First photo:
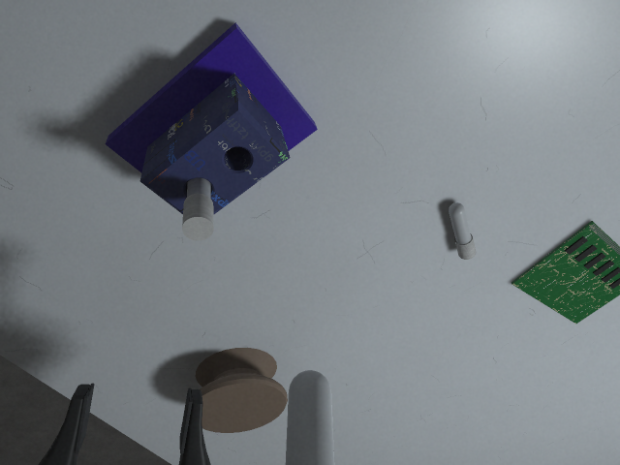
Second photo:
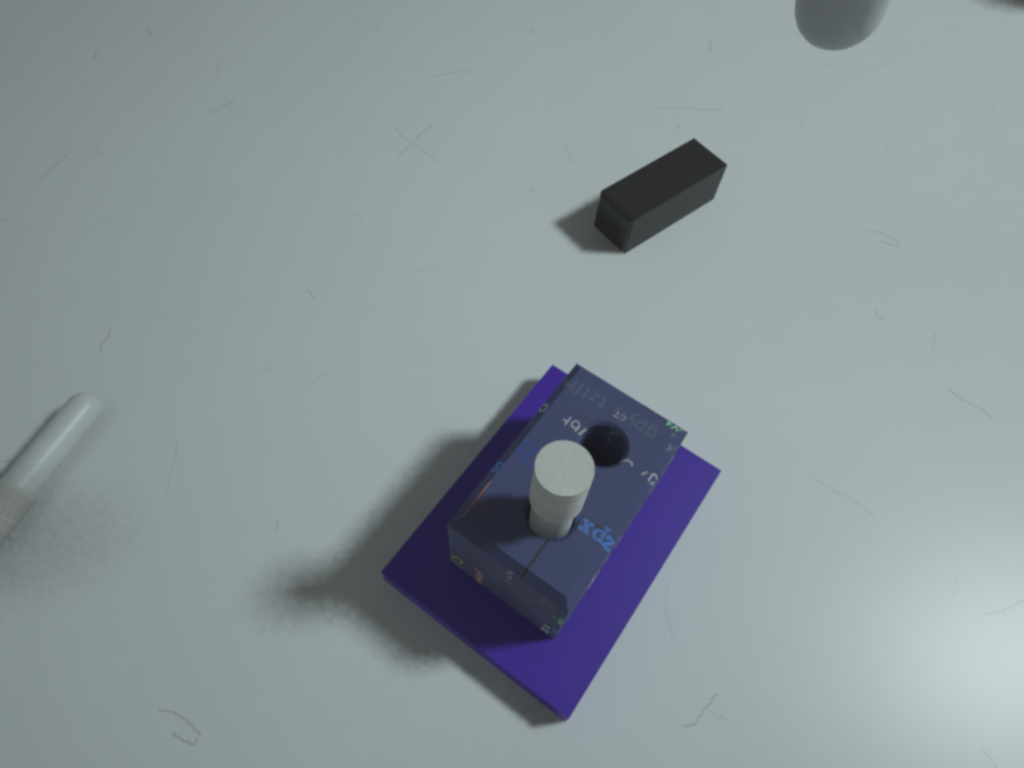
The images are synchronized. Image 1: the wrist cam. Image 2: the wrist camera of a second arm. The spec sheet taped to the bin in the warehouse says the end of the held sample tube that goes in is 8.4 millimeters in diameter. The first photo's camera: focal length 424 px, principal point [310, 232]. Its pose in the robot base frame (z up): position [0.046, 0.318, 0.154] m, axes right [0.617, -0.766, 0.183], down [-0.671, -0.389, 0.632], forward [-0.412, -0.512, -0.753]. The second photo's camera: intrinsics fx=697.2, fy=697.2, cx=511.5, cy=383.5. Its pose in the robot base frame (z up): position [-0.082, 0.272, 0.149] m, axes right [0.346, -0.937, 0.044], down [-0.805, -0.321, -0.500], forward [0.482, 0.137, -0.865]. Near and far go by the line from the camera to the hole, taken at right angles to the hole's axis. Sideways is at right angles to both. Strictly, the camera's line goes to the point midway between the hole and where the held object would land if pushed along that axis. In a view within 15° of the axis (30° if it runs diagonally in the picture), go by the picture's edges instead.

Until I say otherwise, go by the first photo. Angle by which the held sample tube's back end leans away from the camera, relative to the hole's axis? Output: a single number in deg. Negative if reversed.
-1
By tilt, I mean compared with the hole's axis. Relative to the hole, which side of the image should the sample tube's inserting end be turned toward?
Left
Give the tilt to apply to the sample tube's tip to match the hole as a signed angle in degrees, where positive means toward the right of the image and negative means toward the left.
-11°
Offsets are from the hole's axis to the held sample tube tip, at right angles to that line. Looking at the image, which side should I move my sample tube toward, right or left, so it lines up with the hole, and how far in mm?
Left, 9.8 mm
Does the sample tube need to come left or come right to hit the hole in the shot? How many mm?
Left, 9.8 mm
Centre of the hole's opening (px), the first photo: [237, 159]
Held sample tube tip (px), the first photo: [309, 373]
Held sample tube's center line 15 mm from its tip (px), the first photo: [309, 450]
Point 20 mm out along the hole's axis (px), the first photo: [241, 191]
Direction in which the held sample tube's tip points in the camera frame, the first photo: [0.00, -0.64, 0.77]
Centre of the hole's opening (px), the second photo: [602, 444]
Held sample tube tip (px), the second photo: [829, 40]
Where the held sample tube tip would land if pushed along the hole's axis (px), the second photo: [645, 430]
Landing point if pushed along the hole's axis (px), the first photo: [265, 156]
